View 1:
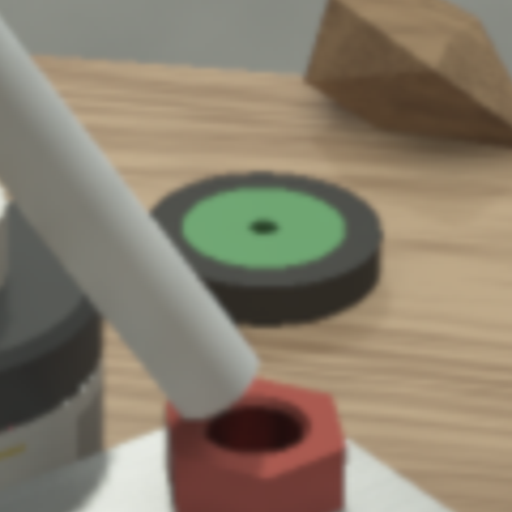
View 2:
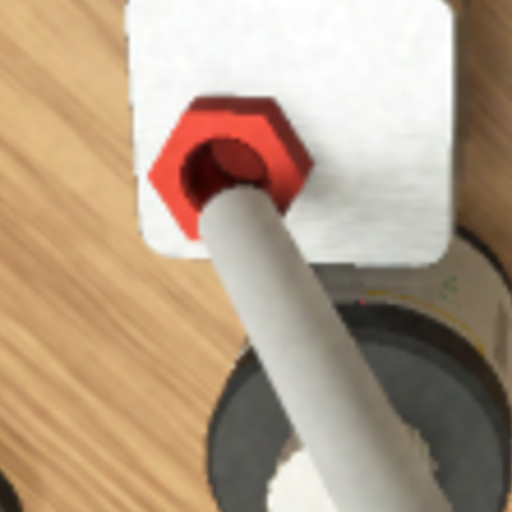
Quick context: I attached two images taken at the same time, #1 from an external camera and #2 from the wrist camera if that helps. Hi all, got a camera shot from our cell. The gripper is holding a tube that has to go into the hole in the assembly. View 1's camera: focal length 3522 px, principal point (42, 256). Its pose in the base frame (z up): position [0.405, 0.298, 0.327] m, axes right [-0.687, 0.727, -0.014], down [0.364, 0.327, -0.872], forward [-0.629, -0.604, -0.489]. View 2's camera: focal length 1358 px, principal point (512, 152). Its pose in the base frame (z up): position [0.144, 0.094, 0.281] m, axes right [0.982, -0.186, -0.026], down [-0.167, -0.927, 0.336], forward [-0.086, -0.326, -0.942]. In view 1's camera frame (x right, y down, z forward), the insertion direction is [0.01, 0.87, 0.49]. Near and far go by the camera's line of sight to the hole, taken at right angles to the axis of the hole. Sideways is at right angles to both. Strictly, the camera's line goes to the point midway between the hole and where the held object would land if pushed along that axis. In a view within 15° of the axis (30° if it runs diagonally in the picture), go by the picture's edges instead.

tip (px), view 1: (216, 383)
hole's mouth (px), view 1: (254, 424)
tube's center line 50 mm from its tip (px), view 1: (27, 137)
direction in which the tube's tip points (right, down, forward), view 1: [0.54, 0.69, 0.47]
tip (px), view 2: (236, 220)
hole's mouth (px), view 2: (225, 179)
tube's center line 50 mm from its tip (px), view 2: (338, 408)
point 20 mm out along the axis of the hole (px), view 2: (198, 222)
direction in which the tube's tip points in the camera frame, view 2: [-0.45, -0.53, 0.72]
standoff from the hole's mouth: 5.5 mm
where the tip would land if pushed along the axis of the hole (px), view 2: (243, 208)
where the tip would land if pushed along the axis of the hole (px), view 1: (215, 415)
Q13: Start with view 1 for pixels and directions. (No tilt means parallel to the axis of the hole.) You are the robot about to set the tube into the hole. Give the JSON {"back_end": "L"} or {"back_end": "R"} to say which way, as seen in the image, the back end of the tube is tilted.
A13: {"back_end": "L"}
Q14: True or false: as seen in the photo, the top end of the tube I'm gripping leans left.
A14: True
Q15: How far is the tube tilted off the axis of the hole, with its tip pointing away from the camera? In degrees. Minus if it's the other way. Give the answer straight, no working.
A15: 6.7
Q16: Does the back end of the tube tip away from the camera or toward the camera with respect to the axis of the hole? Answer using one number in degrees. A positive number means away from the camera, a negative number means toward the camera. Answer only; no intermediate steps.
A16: -6.7
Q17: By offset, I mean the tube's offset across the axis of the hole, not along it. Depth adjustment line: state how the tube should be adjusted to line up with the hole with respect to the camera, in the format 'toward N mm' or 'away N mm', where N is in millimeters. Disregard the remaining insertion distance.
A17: toward 2.4 mm
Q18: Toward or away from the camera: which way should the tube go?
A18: Toward the camera
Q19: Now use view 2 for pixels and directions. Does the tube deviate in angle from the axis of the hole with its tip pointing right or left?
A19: left
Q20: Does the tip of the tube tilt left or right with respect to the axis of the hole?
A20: left
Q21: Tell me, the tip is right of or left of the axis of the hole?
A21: right
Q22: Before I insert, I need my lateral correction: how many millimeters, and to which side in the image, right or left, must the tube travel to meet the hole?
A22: 5.3 mm, left
